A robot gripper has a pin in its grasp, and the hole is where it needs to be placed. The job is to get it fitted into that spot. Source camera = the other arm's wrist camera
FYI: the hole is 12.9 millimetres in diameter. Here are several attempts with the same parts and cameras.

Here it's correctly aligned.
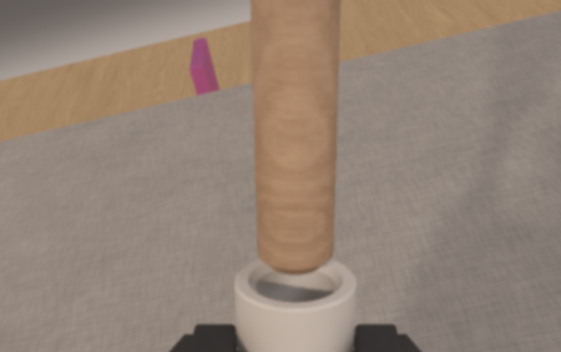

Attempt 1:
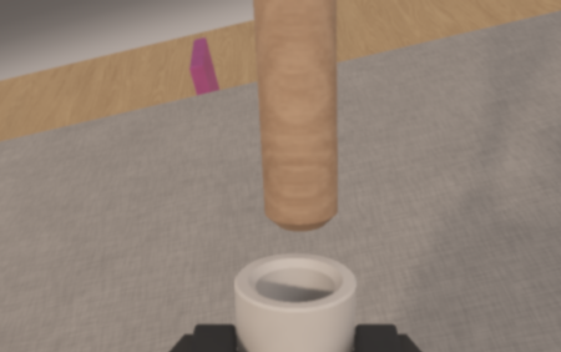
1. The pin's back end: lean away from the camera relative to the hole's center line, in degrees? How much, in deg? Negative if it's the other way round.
3
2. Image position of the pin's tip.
(301,222)
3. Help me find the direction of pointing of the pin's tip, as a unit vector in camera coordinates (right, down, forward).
[0.03, 0.86, 0.51]

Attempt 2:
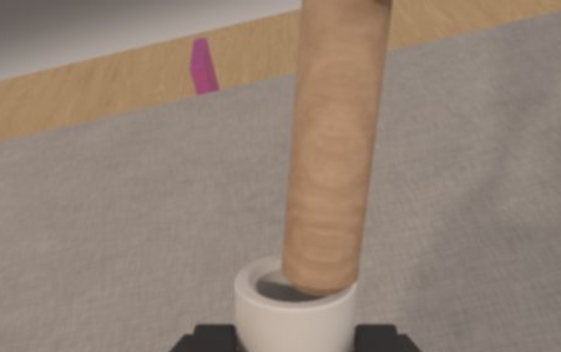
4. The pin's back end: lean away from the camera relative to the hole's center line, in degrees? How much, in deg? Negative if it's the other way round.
4
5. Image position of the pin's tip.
(318,284)
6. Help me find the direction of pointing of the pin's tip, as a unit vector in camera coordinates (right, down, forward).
[-0.08, 0.86, 0.50]

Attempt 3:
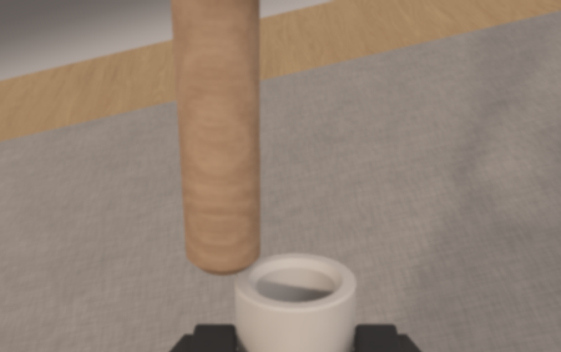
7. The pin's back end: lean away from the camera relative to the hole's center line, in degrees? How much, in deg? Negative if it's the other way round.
-2
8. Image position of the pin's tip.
(223,263)
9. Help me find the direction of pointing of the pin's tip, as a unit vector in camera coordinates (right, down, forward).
[-0.02, 0.81, 0.58]

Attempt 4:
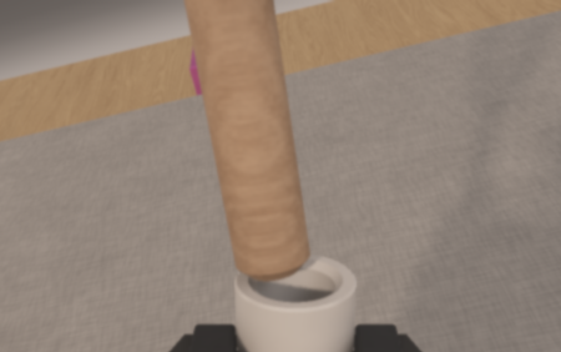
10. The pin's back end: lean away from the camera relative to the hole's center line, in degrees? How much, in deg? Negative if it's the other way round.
4
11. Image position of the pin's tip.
(274,270)
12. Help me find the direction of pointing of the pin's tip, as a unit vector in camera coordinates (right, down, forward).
[0.14, 0.85, 0.50]

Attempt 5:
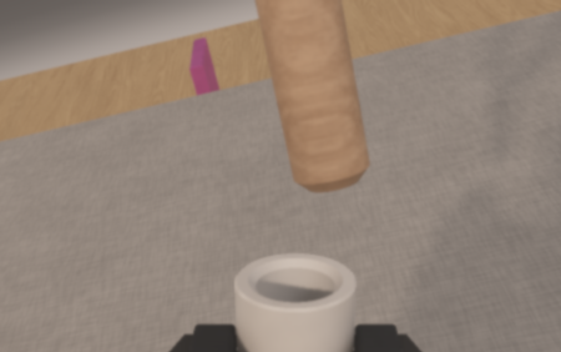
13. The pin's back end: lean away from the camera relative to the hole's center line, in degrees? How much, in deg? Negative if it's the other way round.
7
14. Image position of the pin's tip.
(333,184)
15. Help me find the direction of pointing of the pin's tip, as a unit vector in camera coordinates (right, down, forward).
[0.21, 0.87, 0.44]

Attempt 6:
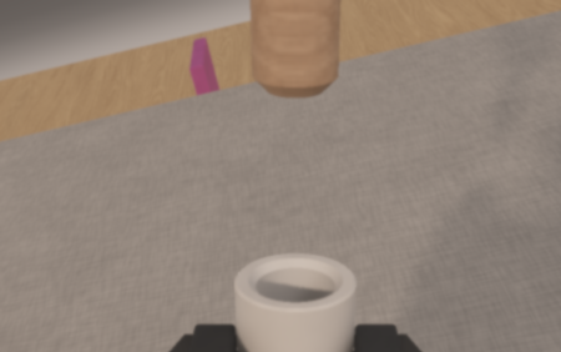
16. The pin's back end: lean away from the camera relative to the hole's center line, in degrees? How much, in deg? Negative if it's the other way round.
0
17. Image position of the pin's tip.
(295,89)
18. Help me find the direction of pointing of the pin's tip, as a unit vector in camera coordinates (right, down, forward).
[0.00, 0.83, 0.56]

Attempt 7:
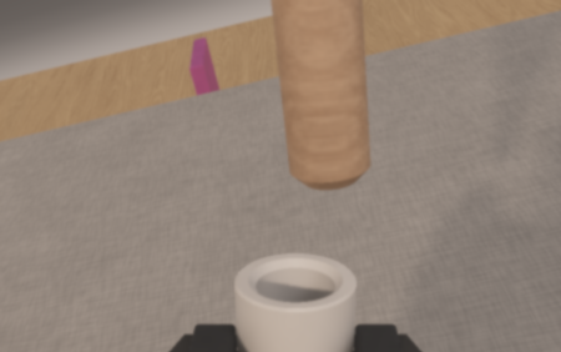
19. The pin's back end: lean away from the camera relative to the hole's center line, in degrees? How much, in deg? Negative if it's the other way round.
0
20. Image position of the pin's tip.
(331,179)
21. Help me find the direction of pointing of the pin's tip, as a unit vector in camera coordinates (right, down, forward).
[0.10, 0.82, 0.56]
